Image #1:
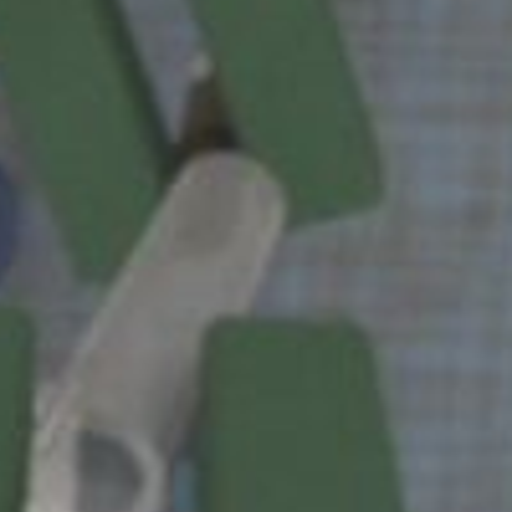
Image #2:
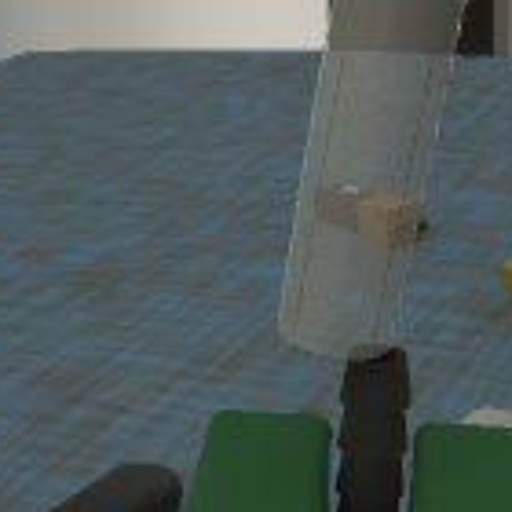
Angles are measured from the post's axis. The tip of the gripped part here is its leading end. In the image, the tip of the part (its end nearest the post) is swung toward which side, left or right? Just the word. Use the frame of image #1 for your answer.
right
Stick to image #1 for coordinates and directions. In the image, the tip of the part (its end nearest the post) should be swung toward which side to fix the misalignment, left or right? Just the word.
left
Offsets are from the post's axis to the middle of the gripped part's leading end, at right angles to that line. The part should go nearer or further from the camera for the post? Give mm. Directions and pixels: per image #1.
Further, 5.4 mm.
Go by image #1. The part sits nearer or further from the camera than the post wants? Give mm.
Nearer, 5.4 mm.
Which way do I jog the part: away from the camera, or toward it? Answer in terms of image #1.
away
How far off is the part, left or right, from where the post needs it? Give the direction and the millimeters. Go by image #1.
2.3 mm right
